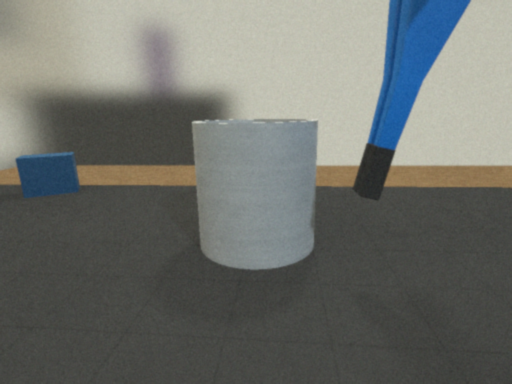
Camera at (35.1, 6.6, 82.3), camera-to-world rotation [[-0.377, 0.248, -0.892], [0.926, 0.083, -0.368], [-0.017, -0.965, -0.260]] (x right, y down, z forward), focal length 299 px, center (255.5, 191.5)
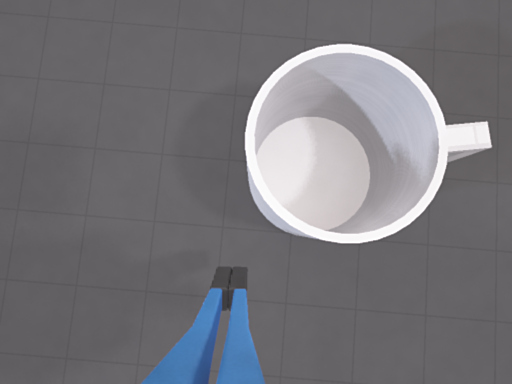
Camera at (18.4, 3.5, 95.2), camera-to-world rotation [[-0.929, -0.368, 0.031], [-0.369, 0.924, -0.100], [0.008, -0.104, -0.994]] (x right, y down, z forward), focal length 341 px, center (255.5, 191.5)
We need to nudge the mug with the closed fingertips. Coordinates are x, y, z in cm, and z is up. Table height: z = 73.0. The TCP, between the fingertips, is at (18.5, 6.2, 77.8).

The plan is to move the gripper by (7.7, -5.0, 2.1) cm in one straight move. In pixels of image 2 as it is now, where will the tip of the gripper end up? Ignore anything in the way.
(115, 116)

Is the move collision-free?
Yes.
